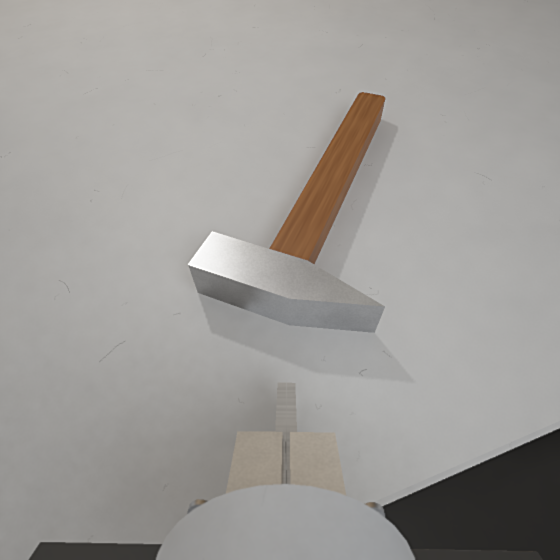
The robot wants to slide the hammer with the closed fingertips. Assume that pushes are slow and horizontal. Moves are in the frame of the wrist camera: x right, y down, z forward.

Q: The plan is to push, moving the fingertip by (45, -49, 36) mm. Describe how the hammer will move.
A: It slides, and turns counterclockwise by about 30° (seen from above).

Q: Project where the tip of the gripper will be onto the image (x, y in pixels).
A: (380, 275)

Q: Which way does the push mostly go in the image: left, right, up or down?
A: up

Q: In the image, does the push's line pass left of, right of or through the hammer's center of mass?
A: Right of it

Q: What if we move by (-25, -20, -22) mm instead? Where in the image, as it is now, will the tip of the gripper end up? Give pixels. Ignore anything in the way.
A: (208, 366)

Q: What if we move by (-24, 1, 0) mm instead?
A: (221, 407)

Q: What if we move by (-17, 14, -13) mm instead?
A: (236, 459)

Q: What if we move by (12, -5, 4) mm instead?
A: (317, 388)
